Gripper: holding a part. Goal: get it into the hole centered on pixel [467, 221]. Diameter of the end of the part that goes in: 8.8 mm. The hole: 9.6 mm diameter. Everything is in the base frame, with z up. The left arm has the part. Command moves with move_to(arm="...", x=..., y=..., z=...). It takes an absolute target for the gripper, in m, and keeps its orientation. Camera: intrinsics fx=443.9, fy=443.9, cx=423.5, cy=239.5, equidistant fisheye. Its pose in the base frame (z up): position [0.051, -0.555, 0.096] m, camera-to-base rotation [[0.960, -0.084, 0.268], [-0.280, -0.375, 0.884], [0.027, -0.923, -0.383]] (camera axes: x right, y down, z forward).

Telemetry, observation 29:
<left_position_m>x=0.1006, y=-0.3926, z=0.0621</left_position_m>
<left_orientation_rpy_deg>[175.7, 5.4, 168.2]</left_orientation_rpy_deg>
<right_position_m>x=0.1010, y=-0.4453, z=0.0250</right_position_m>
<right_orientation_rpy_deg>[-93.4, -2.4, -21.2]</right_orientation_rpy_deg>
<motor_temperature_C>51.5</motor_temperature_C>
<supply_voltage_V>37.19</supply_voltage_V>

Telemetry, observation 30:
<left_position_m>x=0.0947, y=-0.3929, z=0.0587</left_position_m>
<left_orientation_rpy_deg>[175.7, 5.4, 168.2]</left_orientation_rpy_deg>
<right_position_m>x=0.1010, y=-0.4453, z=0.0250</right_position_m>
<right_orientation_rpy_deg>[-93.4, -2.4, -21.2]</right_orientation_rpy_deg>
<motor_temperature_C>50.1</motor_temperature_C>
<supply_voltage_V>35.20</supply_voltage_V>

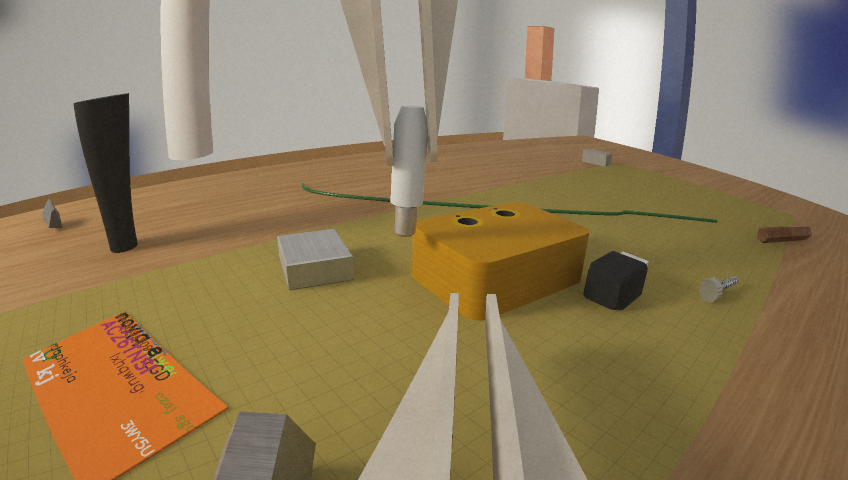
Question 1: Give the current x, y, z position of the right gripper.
x=0.1010, y=-0.4453, z=0.0250
